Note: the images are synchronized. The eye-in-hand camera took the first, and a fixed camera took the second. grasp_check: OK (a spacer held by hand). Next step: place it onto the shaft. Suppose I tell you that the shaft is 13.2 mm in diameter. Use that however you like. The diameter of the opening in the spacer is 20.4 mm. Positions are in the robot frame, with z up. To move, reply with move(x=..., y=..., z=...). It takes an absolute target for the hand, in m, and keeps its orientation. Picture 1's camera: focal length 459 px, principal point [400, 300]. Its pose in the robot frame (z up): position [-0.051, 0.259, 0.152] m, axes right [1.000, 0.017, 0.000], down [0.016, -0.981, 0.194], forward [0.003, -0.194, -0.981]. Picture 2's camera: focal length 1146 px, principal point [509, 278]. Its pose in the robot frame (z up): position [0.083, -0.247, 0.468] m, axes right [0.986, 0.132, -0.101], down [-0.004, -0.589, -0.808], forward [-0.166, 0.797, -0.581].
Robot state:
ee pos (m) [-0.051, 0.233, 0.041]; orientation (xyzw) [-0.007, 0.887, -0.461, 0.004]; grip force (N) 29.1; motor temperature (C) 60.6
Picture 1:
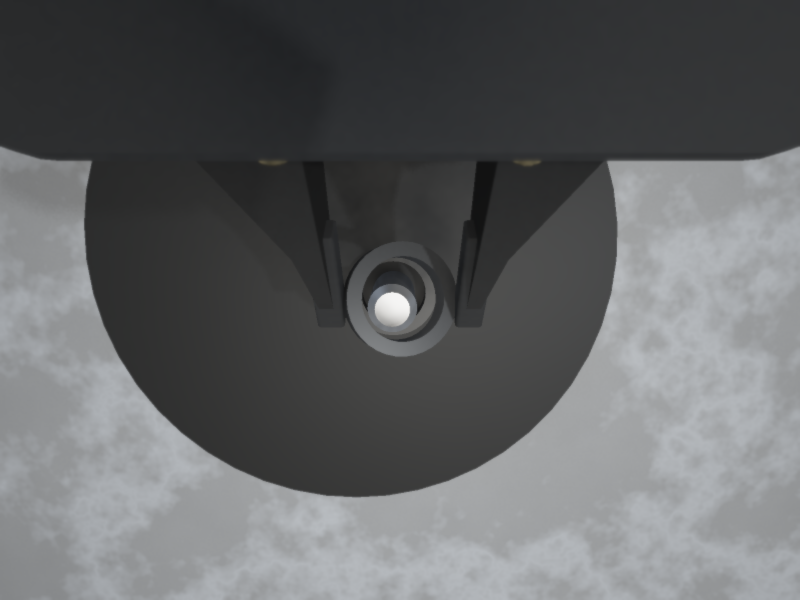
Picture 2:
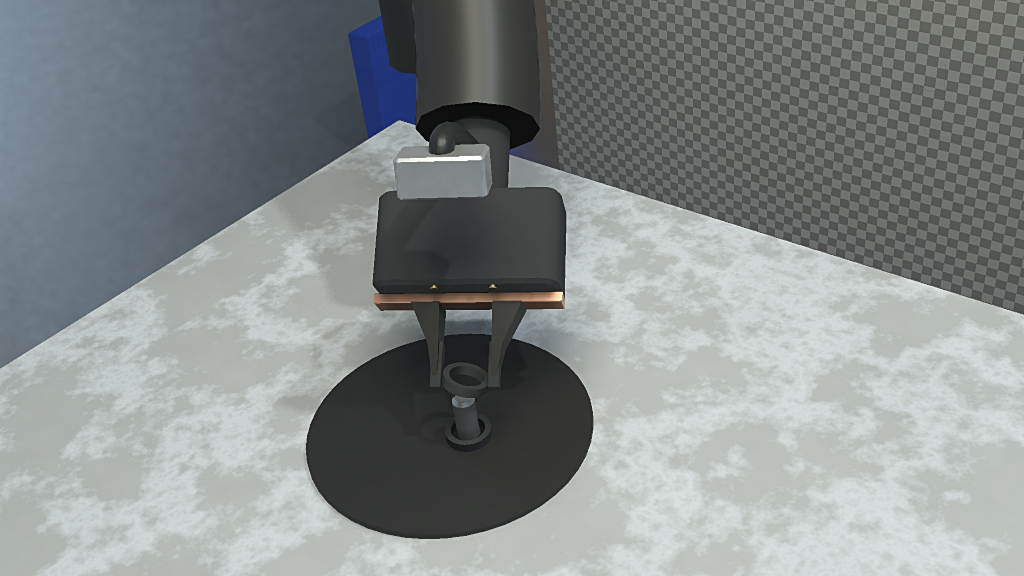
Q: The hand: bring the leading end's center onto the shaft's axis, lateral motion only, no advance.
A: move(x=-0.052, y=0.229, z=0.041)
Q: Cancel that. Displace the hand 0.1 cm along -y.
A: move(x=-0.051, y=0.232, z=0.041)
